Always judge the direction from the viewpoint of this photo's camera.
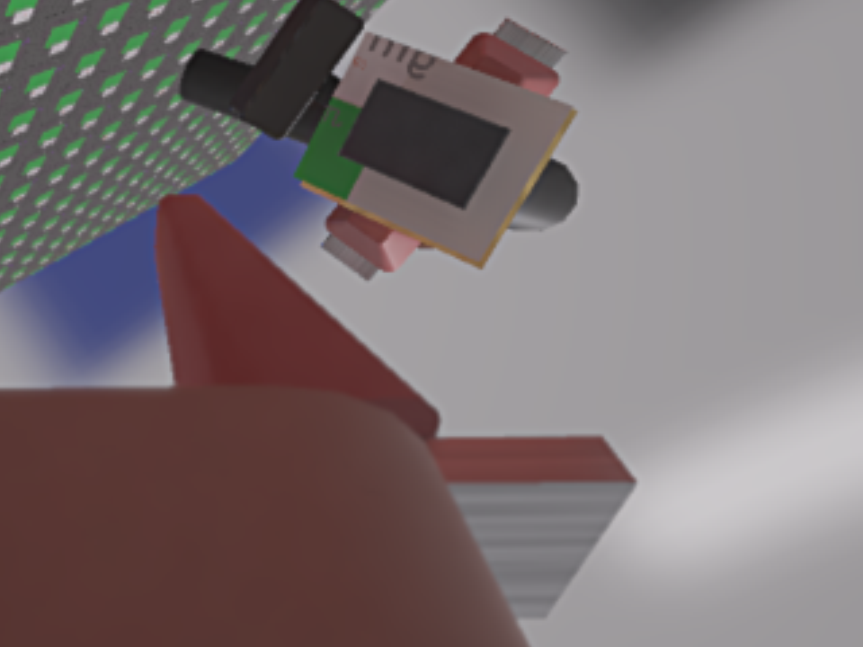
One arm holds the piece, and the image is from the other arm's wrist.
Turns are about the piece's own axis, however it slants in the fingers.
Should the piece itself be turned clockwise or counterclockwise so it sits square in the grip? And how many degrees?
11 degrees clockwise
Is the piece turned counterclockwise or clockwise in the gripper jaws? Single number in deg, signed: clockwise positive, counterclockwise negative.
-11
